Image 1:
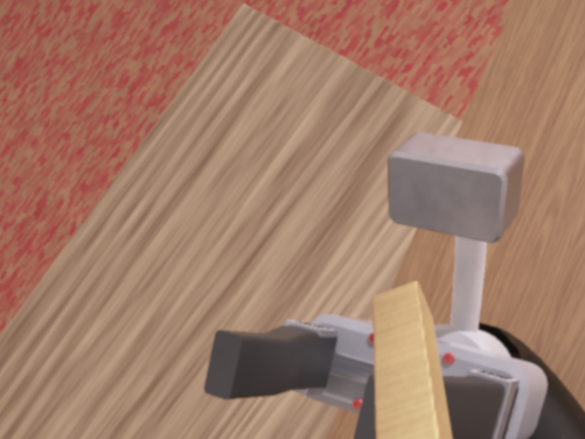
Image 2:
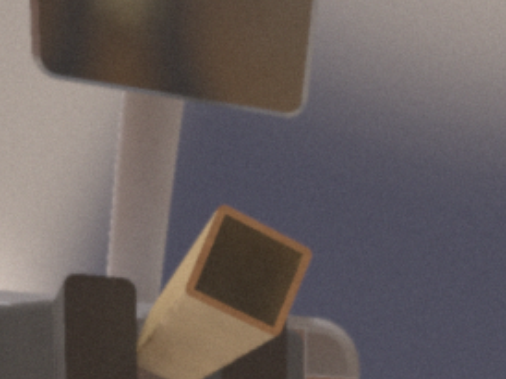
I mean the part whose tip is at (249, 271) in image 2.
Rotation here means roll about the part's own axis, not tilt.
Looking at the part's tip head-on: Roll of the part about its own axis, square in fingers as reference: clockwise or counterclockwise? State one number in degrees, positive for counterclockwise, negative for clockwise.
-22
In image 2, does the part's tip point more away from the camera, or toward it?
Toward
